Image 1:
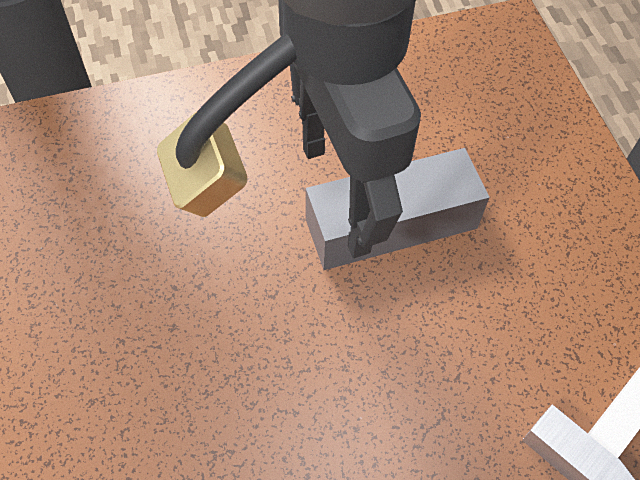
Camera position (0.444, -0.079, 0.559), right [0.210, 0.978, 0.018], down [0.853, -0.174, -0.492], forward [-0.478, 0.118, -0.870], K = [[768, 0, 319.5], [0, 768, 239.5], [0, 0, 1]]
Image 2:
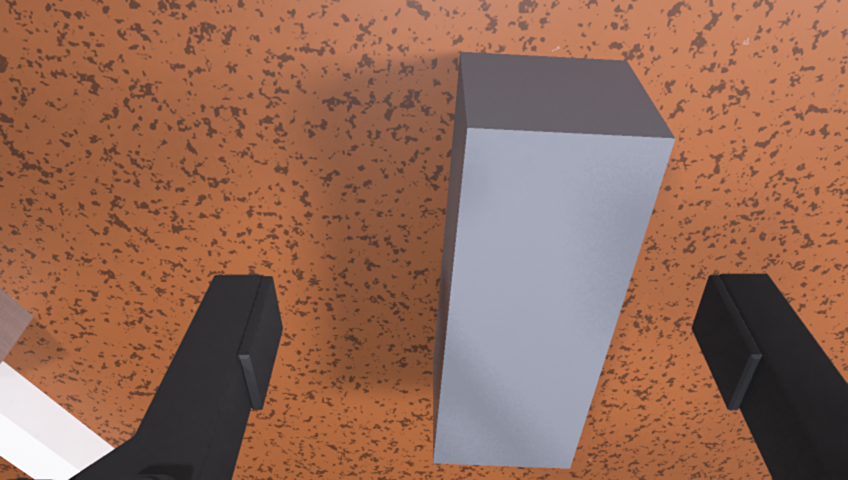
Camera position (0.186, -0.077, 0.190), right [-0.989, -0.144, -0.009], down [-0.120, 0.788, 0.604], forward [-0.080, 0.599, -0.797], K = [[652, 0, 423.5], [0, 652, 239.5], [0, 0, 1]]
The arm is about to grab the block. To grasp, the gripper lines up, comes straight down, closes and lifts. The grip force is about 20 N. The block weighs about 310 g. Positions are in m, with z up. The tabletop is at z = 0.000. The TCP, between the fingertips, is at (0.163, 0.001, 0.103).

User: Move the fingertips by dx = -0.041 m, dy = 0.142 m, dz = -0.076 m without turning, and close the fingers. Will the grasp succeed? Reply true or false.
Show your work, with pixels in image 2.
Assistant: Open fingertips: (410, 441) and (596, 441)
Their height above the table: 0.027 m
Way in: clear.
Between the pads: nothing. They close 0.008 m to the side of it.
Answer: false
